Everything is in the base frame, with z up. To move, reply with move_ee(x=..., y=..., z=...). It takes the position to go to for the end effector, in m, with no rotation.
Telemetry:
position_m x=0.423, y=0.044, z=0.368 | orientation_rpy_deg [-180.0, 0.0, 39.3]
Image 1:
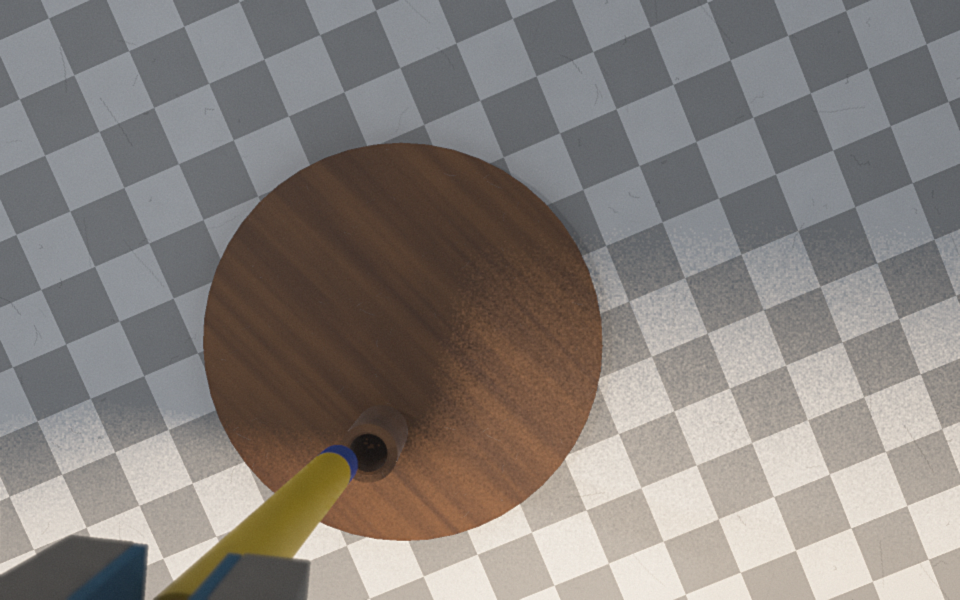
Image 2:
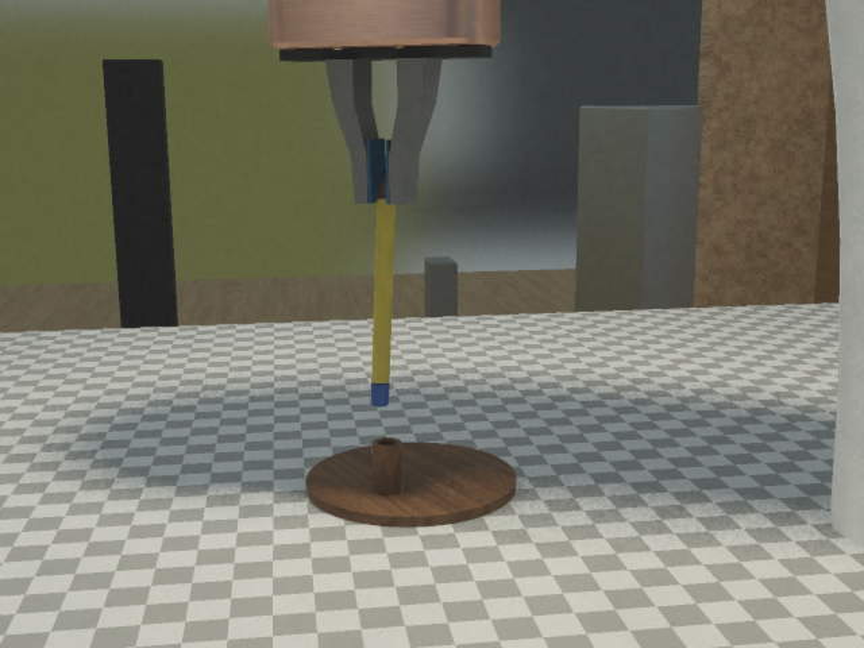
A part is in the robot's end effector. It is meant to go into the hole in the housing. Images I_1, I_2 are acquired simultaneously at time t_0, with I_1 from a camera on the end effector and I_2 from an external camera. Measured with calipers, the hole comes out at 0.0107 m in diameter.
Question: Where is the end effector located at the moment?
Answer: x=0.423, y=0.044, z=0.368
